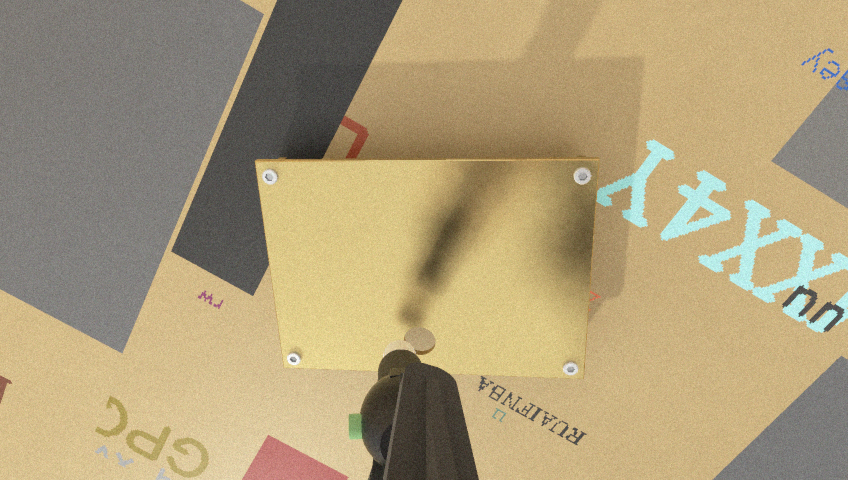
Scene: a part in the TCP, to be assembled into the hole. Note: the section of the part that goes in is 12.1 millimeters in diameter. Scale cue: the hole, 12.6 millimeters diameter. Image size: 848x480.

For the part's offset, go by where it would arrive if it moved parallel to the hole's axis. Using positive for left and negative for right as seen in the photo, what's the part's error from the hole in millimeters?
+6.0 mm
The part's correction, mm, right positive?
6.0 mm
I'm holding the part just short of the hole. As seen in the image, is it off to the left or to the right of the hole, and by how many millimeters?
To the left, 6.0 mm
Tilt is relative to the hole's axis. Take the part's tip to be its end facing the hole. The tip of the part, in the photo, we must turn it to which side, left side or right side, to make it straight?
right
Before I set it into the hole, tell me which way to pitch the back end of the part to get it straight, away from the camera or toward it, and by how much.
Away from the camera by 19.1°
